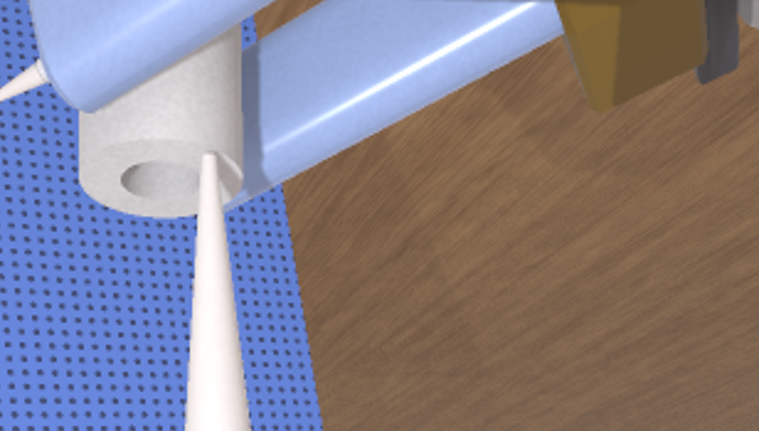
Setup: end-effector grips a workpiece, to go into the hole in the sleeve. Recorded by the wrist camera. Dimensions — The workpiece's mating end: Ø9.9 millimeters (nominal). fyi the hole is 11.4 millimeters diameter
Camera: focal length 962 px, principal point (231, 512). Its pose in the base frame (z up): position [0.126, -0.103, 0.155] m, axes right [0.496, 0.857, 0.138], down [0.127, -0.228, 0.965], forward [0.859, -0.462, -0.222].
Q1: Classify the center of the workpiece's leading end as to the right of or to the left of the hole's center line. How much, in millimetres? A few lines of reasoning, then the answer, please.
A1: Tip at (208, 156), hole at (161, 181)
Gap along the axis ≈ 0.9 mm
Pushed straight in, it lands at (208, 150)
Its miss has a component of 47.5 px to the right
Scale that way ≈ 7.4 px/mm
Offset = 47.5 / 7.4 = 6.4 mm
Final answer: right, 6.4 mm

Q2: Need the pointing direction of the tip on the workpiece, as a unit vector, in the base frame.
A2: [-0.15, 0.20, -0.97]

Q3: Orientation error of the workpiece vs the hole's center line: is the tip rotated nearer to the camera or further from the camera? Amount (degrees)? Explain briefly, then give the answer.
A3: If it were straight, the workpiece would be seen about 62° from end-on
It's seen about 70° from end-on
Its tail end leans 70 - 62 = 8° further from the camera, so its tip points nearer to the camera
Final answer: nearer, 8 deg

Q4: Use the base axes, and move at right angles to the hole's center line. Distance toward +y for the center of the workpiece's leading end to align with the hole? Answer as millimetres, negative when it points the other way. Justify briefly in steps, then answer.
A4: Move to the right ≈ -6.4 mm, along [0.54, 0.84, 0.12]
Move further from the camera ≈ 8.7 mm, along [0.84, -0.53, -0.09]
y: -6.4 × 0.84 + 8.7 × -0.53 = -10.0 mm
Final answer: -10.0

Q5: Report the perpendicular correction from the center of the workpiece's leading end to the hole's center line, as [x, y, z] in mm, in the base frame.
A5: [3.9, -10.0, -1.6]

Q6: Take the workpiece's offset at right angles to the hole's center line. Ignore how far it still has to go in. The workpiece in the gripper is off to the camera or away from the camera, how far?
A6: To the camera, 8.7 mm.

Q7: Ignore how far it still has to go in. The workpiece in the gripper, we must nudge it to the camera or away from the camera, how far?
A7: Away from the camera, 8.7 mm.

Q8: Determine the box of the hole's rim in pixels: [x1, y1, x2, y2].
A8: [120, 161, 201, 200]

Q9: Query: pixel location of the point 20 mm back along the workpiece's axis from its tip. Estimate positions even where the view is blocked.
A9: (213, 309)

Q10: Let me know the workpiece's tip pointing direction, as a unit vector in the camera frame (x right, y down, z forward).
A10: [-0.03, -1.00, -0.01]

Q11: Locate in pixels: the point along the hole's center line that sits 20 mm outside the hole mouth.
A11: (161, 319)

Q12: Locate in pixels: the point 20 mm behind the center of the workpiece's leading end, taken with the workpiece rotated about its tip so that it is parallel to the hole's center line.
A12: (210, 302)

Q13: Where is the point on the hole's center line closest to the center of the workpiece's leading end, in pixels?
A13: (161, 187)
